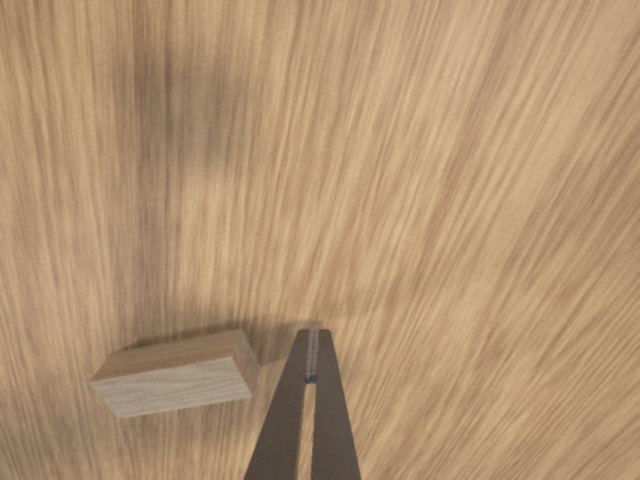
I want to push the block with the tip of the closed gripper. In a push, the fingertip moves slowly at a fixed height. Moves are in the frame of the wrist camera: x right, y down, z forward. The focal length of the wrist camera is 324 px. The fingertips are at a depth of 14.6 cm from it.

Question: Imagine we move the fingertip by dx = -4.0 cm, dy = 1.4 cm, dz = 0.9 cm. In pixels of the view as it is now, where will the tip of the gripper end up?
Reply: (231, 357)

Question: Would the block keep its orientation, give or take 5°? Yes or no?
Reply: Yes
